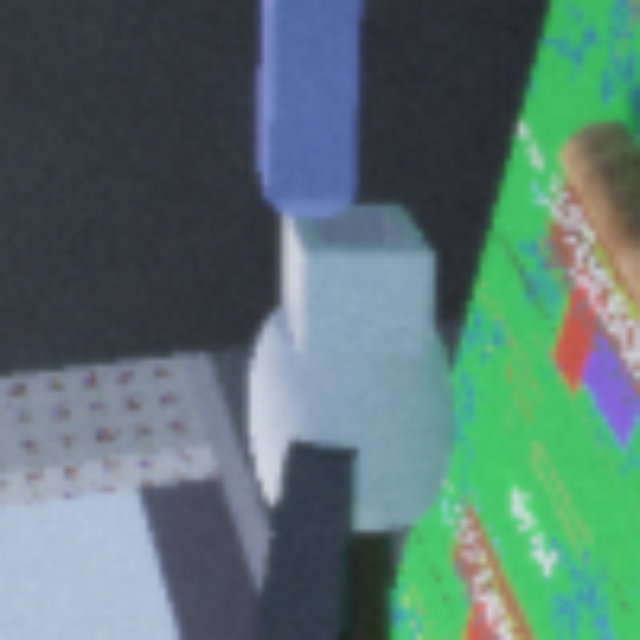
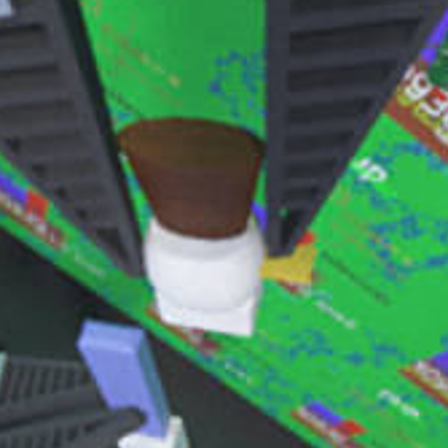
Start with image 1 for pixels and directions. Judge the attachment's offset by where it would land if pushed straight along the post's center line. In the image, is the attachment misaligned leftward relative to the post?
No

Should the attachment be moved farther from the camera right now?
No

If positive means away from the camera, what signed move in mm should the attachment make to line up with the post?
-23 mm

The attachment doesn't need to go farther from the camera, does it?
No, it doesn't.
